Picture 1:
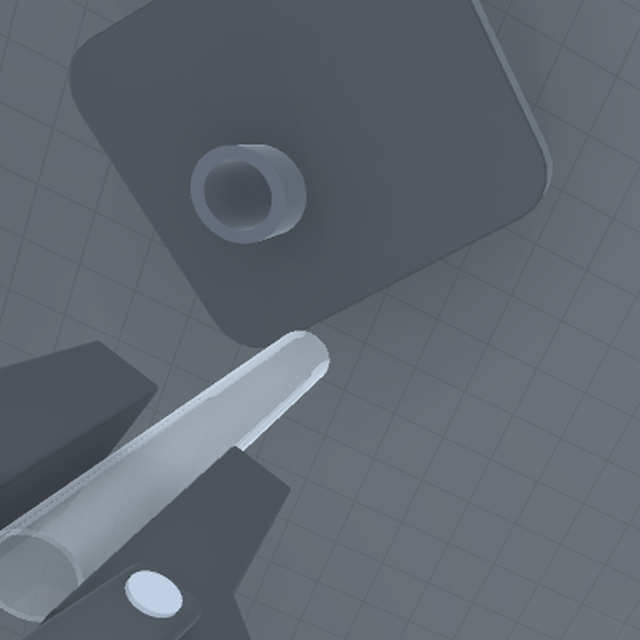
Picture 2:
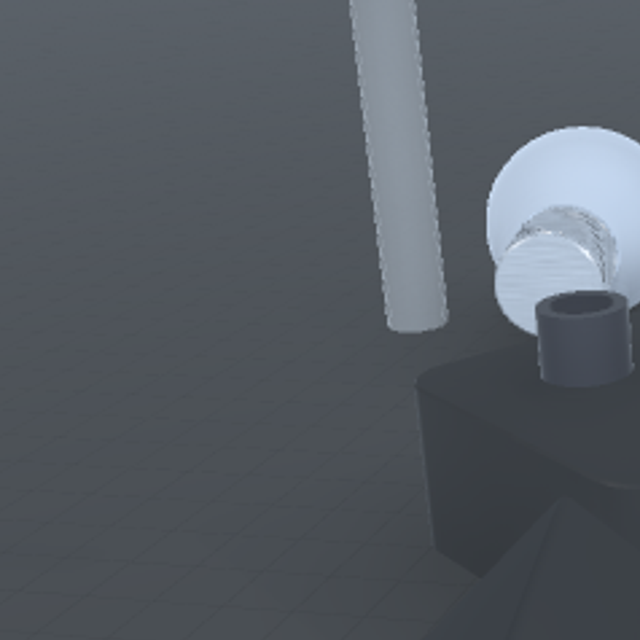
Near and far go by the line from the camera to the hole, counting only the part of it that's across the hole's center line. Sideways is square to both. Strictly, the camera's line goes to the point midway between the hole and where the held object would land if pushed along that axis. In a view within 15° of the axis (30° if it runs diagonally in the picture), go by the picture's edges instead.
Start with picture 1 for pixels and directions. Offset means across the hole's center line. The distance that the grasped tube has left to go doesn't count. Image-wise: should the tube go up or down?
Up
